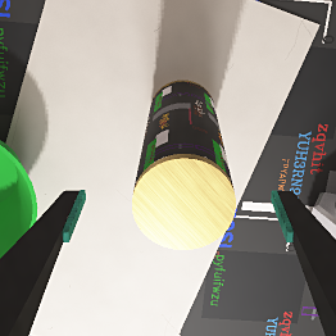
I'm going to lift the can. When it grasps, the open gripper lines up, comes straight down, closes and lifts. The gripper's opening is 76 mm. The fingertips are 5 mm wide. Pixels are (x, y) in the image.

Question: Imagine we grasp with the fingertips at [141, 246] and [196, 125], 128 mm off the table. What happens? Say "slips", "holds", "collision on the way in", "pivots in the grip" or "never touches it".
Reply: holds
